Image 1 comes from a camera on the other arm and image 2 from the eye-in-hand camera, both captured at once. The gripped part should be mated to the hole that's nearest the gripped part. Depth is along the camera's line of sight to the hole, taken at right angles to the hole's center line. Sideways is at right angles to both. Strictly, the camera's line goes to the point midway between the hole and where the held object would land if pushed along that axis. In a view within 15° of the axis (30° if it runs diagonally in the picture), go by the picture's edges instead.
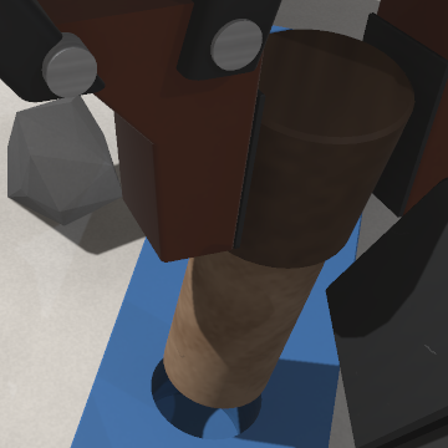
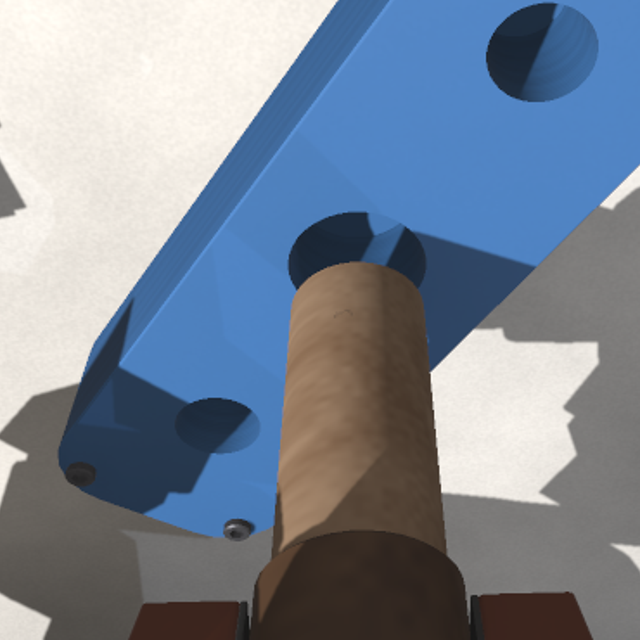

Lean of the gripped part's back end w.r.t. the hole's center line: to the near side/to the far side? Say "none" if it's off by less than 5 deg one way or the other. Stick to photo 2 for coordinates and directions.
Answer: none
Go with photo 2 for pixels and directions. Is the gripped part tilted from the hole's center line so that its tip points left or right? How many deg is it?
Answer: 0 deg
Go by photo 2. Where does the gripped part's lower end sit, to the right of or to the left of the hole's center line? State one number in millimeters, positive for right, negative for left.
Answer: 0.0
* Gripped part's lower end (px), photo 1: (215, 363)
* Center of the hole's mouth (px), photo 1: (205, 390)
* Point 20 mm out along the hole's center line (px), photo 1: (230, 322)
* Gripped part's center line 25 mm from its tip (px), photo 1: (251, 264)
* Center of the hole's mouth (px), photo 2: (357, 266)
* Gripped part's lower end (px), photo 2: (357, 312)
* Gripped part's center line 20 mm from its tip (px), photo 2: (358, 447)
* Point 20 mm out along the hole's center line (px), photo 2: (358, 384)
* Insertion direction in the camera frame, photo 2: [-0.03, -0.55, 0.84]
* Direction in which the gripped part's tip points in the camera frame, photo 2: [-0.03, -0.55, 0.84]
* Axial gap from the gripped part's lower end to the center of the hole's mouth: 8.5 mm
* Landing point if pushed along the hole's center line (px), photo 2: (357, 266)
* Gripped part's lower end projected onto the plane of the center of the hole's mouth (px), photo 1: (205, 390)
